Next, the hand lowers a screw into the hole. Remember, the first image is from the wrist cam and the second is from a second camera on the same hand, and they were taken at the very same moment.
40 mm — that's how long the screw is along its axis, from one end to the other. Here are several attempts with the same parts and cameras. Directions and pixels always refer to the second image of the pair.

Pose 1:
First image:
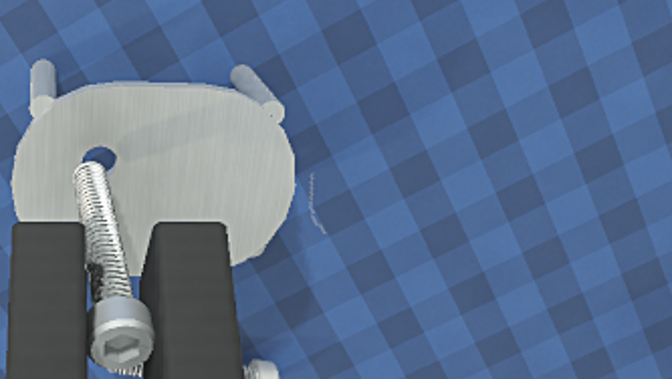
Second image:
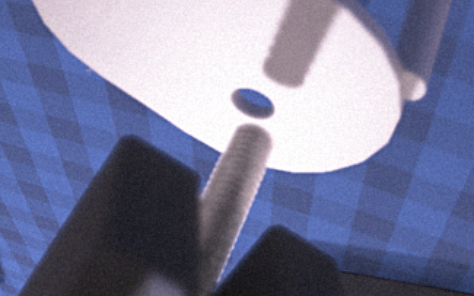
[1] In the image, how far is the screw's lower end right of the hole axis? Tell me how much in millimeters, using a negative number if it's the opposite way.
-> +2.1
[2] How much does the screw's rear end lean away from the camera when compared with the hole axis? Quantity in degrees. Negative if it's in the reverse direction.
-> -9
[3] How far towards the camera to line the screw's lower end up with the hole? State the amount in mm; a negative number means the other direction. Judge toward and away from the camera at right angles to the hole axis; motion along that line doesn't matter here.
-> +0.5

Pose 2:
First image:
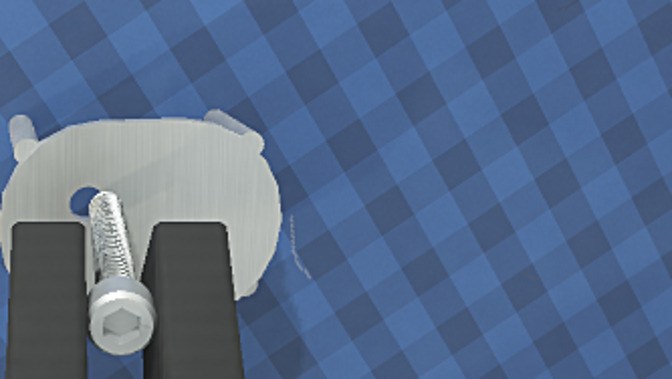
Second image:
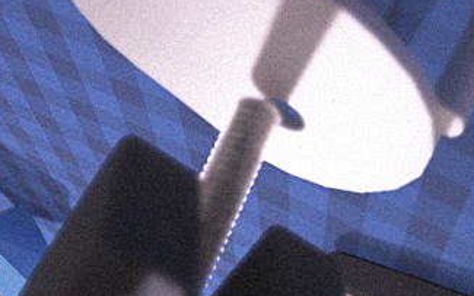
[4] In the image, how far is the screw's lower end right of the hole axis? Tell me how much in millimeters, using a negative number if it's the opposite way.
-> -3.0
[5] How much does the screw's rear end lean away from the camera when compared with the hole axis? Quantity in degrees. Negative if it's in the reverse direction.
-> -2
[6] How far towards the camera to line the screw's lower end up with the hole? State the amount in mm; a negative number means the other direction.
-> -0.8

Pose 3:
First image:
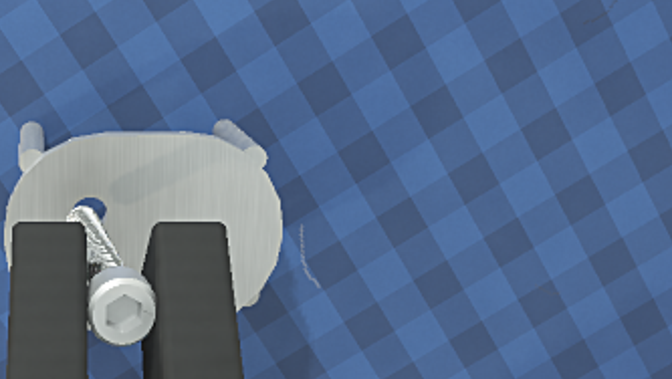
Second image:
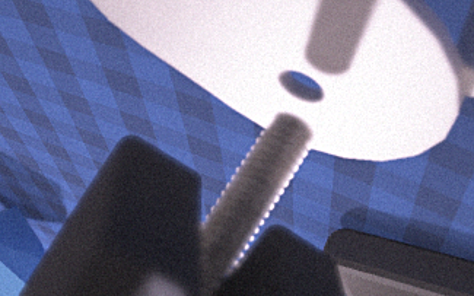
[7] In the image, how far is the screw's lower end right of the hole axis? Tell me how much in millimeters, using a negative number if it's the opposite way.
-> +1.6
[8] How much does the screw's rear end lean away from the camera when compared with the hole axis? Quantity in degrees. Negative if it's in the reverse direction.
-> +2
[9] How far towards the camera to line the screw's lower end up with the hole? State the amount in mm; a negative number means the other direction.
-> +0.9

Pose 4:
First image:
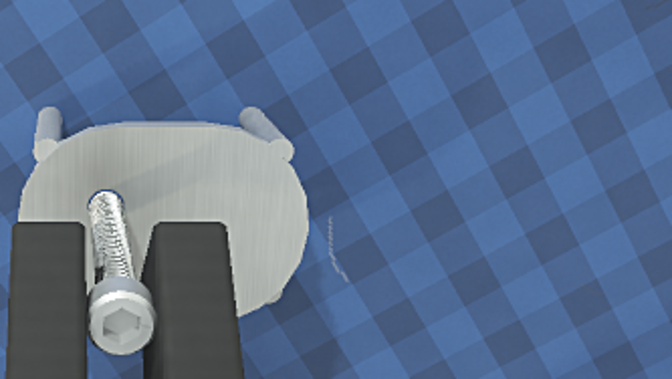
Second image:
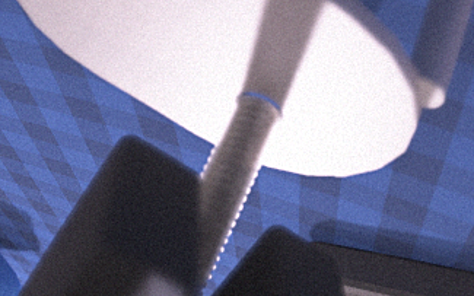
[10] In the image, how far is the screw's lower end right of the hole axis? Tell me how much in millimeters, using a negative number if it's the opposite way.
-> 0.0
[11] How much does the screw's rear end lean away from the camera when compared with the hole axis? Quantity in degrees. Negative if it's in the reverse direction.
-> 0
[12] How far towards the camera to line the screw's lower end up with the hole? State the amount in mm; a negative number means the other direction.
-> 0.0

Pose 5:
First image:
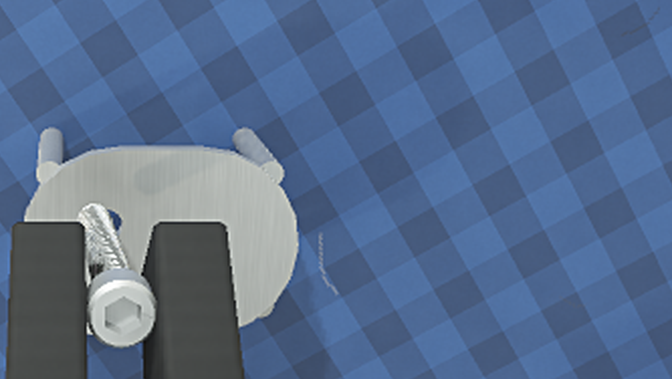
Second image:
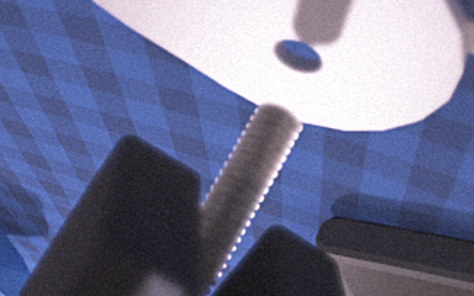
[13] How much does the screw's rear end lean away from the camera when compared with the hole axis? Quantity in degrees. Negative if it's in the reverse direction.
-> +4
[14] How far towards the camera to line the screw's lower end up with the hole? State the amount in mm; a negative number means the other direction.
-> +4.5
